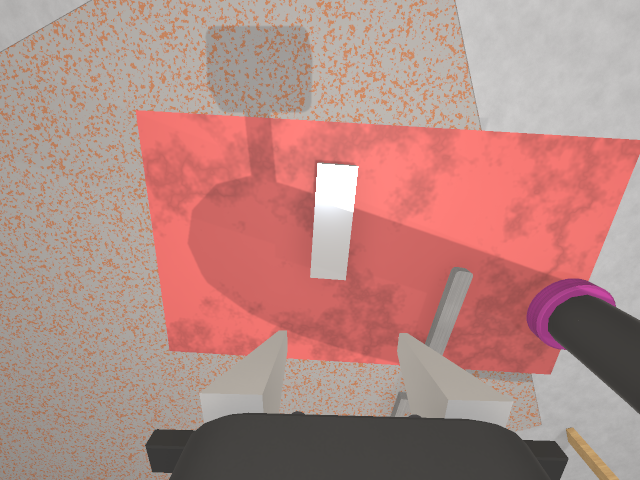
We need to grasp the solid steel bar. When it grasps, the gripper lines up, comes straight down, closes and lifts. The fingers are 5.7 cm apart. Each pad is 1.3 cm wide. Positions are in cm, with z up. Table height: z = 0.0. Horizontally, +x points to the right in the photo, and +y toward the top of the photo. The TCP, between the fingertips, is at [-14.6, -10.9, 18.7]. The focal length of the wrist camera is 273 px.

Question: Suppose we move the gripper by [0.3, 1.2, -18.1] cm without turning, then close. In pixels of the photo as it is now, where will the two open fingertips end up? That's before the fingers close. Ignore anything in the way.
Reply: [311, 225] and [361, 226]

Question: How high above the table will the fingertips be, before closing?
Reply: 0.6 cm

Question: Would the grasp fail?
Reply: No.

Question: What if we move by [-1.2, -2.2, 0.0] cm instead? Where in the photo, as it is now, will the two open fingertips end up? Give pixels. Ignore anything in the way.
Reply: [266, 373] and [371, 376]

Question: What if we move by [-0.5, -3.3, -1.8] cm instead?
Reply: [284, 365] and [377, 367]
